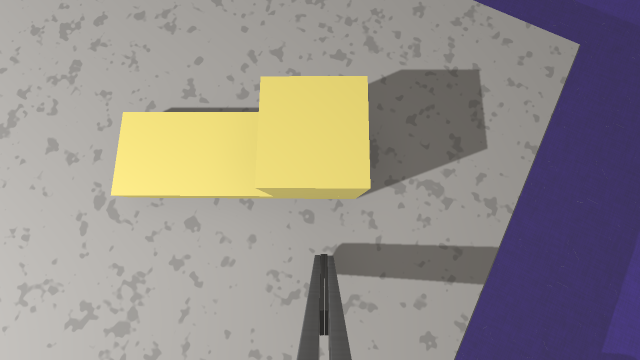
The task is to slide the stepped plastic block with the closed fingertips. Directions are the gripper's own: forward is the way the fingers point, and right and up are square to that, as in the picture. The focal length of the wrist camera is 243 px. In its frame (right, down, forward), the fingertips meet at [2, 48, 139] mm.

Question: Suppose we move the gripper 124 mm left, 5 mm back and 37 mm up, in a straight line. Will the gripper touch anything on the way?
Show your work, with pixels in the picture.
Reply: Path of the gripper's tip: [324, 264] to [79, 211]
Height above the table: 6 mm to 29 mm
Nothing is in the way.
Answer: No

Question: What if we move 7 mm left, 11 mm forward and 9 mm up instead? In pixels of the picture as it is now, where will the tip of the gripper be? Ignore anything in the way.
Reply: [312, 240]
